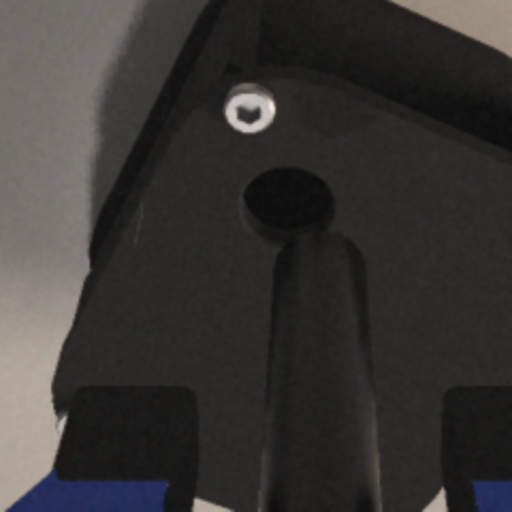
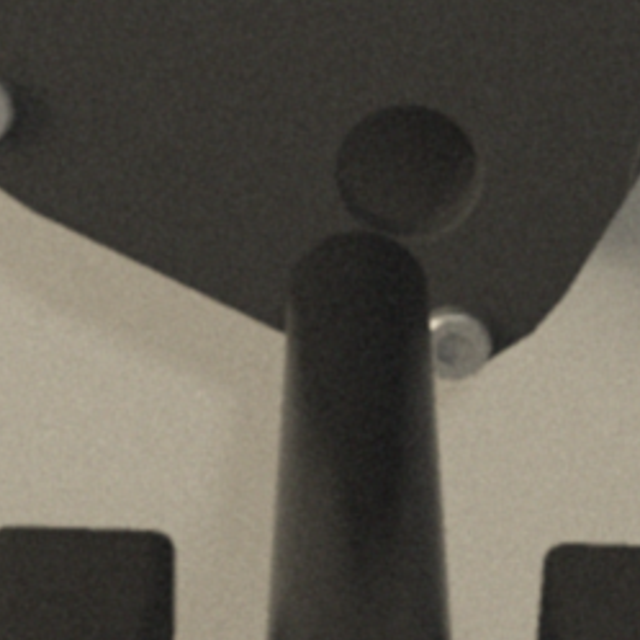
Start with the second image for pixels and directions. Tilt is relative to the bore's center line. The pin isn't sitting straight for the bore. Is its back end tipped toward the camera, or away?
Away

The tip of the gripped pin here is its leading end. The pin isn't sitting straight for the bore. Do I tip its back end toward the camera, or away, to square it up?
Toward

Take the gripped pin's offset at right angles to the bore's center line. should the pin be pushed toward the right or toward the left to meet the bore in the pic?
toward the right

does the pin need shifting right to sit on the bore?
yes

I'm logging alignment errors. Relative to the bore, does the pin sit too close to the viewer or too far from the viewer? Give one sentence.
It sits too far from the viewer.

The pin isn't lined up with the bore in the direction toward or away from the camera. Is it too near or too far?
Too far

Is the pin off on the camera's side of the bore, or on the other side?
the other side
